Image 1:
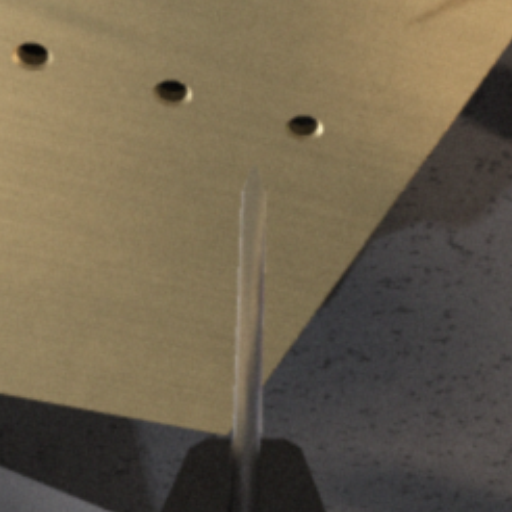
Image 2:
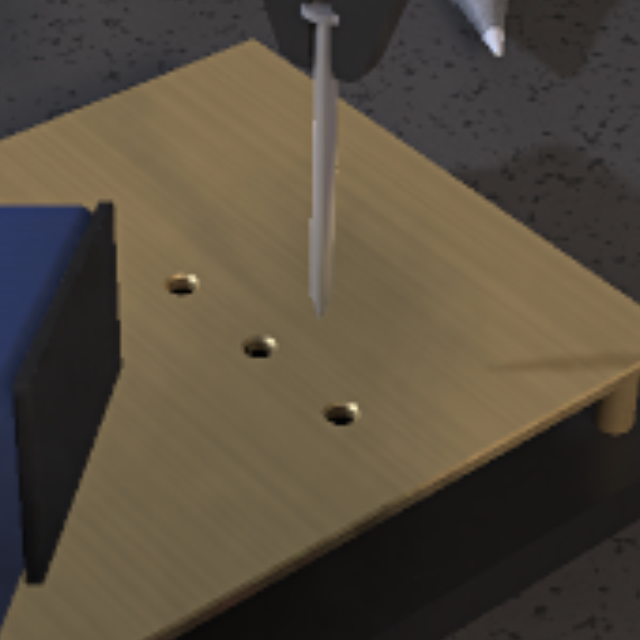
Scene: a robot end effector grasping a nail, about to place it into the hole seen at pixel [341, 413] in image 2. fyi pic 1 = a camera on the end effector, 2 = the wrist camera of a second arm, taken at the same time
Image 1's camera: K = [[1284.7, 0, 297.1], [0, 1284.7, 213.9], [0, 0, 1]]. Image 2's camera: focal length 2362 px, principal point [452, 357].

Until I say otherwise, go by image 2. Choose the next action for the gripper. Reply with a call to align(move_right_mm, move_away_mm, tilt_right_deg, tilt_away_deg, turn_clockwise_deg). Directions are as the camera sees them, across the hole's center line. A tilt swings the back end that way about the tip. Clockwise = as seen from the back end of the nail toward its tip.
align(2.6, -6.0, 0, 0, 0)
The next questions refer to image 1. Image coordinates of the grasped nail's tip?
[254, 165]
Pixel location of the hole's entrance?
[303, 128]
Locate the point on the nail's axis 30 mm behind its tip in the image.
[247, 421]
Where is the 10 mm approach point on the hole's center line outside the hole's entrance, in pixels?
[304, 198]
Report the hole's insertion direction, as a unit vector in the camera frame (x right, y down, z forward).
[0.00, -0.78, 0.62]
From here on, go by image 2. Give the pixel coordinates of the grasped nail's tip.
[320, 318]
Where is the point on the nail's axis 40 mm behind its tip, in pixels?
[327, 14]
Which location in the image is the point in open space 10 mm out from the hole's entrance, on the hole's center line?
[343, 345]
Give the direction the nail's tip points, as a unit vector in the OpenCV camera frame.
[-0.05, 0.77, 0.63]
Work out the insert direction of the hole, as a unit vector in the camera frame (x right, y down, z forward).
[-0.05, 0.77, 0.63]
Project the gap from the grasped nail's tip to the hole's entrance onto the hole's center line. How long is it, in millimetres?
8.9 mm
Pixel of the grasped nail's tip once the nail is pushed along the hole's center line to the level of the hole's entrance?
[319, 378]
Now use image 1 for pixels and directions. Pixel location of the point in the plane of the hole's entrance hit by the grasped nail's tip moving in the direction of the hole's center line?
[256, 102]
